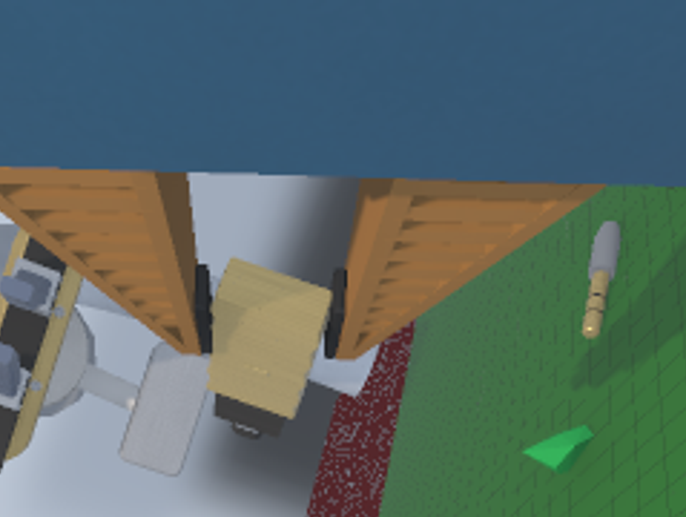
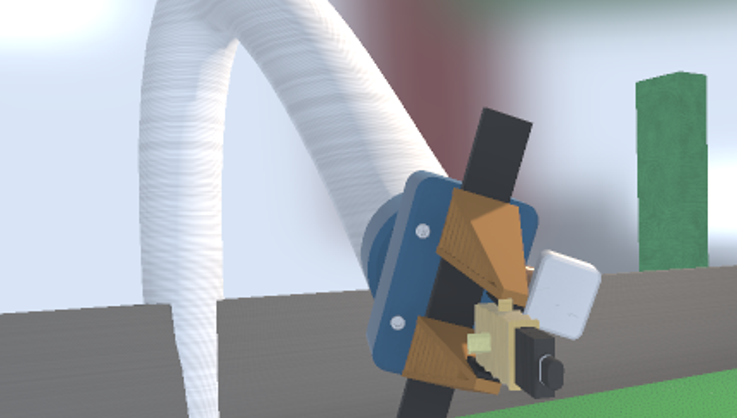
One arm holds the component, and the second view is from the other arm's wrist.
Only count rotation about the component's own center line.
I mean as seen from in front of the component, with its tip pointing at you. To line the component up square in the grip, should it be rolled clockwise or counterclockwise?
Clockwise

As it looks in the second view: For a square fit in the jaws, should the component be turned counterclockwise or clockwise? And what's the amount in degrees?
16.7 degrees clockwise
